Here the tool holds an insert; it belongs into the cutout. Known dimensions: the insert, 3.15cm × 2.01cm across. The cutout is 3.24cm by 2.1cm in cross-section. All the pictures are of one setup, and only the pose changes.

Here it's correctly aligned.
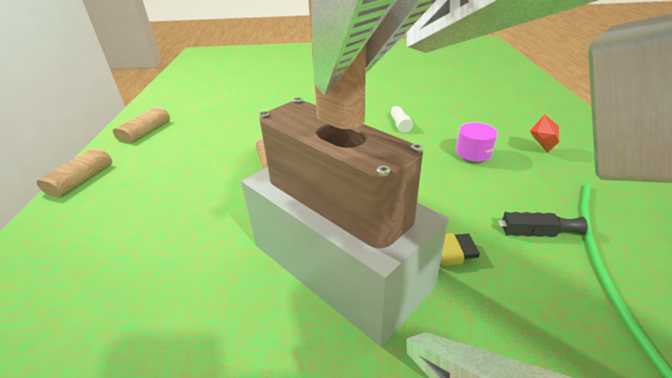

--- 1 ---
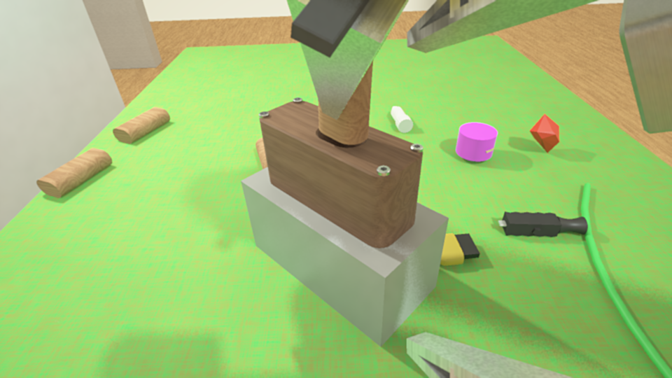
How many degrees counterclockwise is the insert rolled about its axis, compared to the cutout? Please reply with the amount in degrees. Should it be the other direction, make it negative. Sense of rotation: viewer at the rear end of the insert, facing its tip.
1

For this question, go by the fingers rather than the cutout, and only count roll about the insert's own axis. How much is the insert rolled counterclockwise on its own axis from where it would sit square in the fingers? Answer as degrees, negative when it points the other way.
-15

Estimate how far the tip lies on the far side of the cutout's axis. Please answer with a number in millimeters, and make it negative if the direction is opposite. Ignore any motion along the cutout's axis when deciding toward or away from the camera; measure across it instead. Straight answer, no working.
-7.1

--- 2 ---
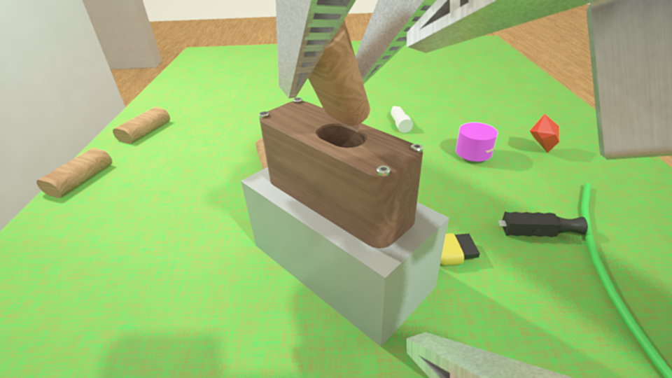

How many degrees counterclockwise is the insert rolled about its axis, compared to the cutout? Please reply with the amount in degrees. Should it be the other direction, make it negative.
2

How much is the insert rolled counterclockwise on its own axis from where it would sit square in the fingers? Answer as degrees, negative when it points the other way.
11

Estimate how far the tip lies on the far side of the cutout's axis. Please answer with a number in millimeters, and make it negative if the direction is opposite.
9.9

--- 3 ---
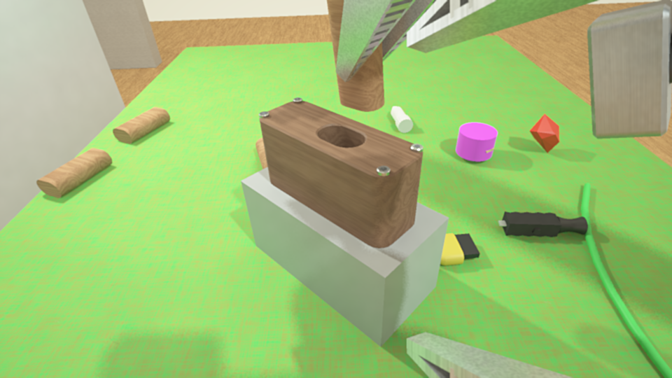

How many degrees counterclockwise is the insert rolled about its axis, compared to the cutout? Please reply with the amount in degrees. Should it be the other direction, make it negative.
4

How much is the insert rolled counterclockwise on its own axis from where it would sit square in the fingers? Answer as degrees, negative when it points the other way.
0

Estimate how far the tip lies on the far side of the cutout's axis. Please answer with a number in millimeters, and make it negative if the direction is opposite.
29.8

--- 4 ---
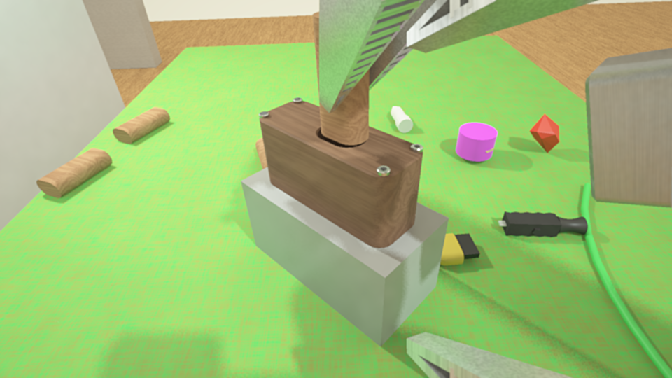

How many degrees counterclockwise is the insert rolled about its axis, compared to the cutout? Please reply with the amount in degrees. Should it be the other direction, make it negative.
1

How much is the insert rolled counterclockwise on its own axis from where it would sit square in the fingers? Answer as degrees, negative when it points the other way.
0

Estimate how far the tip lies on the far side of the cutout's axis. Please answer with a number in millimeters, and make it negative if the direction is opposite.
0.3

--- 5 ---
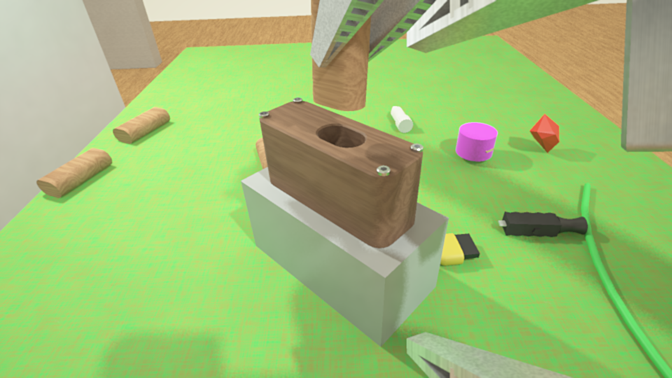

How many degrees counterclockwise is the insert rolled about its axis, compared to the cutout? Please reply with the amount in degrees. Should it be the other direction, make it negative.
8

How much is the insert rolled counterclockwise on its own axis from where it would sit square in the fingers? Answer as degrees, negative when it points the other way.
8

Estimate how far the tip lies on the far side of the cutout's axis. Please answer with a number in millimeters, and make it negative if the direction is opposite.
-4.7

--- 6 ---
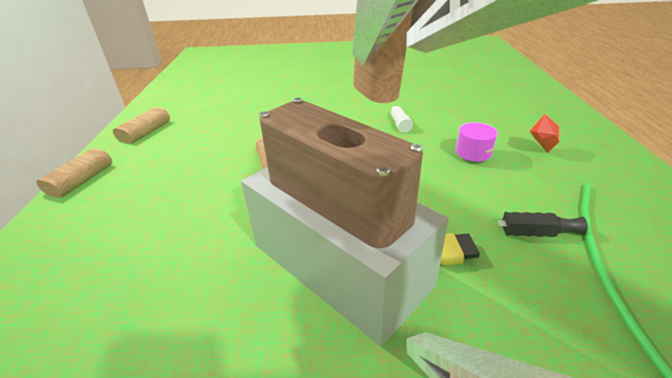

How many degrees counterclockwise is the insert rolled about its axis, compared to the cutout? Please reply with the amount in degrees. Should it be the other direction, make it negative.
-15

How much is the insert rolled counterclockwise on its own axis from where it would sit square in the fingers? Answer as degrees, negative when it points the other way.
-15

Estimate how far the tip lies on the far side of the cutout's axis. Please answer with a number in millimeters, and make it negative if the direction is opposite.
7.2

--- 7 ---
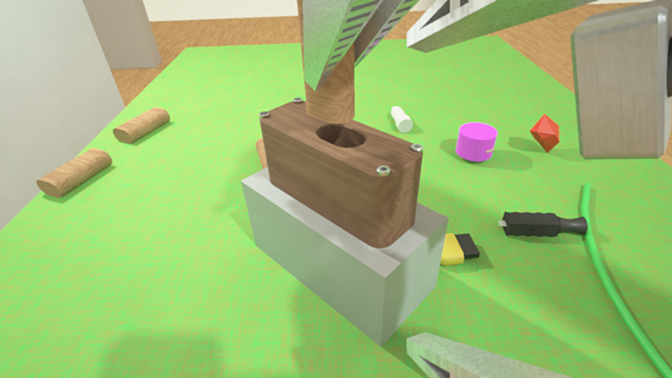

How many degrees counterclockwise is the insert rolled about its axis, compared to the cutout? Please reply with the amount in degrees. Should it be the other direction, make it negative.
4

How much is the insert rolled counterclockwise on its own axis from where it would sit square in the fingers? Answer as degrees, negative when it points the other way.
0

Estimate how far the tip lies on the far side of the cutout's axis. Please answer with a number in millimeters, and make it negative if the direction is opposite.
5.6
